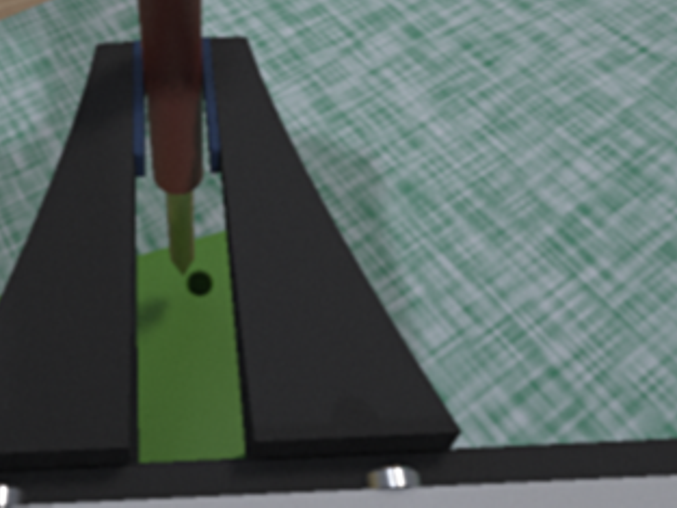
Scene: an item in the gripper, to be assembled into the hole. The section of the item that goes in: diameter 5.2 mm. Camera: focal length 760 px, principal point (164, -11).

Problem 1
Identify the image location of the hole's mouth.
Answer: (199, 283)
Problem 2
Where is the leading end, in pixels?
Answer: (183, 273)
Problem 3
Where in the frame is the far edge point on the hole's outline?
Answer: (198, 270)
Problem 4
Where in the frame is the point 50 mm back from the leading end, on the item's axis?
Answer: (175, 126)
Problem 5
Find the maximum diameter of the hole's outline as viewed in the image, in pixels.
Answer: 26 px
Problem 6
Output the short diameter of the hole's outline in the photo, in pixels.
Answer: 24 px
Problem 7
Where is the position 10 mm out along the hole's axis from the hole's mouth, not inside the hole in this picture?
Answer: (198, 259)
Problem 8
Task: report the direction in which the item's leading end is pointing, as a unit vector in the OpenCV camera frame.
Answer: [0.04, 0.74, 0.67]
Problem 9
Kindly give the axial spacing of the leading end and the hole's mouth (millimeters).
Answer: 7.5 mm
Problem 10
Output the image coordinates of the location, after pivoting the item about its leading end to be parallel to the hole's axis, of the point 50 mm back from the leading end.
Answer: (175, 126)
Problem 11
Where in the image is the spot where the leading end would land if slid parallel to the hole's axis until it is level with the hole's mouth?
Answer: (183, 290)
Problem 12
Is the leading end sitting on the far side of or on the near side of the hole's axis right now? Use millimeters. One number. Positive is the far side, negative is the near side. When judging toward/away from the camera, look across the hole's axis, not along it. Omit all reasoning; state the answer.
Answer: -1.7
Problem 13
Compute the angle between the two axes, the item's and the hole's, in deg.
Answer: 0.0°
